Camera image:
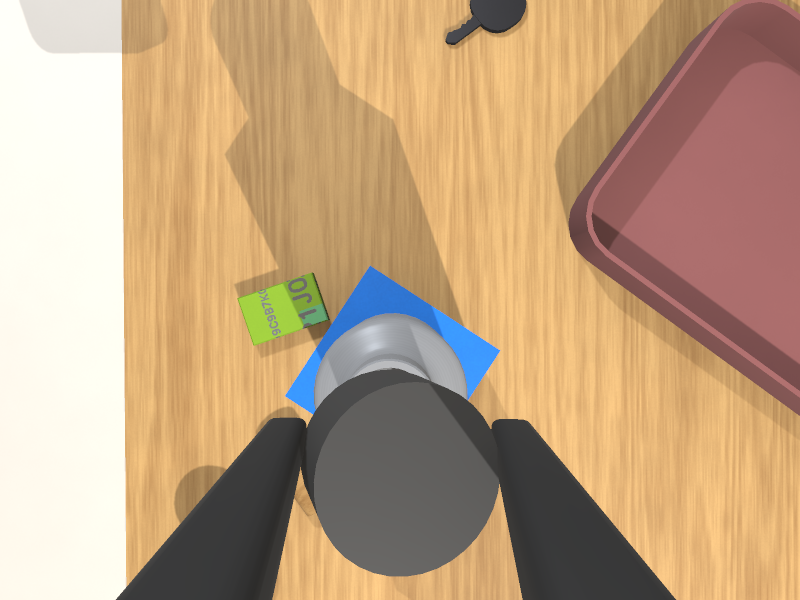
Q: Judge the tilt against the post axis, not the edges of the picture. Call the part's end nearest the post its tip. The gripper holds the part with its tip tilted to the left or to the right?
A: The tip is tilted to the left.
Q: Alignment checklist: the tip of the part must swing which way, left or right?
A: right
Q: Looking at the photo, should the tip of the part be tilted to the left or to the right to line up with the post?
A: To the right.
